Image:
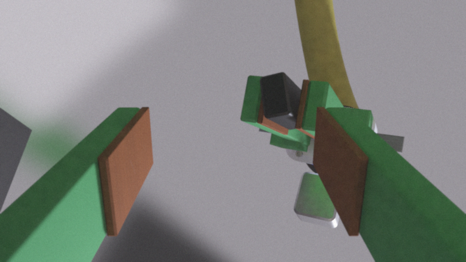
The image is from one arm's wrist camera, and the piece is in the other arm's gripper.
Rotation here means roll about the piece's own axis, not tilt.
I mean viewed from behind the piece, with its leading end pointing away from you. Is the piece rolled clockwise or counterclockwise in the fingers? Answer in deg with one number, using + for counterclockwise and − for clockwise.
-17.9

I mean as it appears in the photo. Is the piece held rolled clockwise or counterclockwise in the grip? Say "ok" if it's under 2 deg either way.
counterclockwise
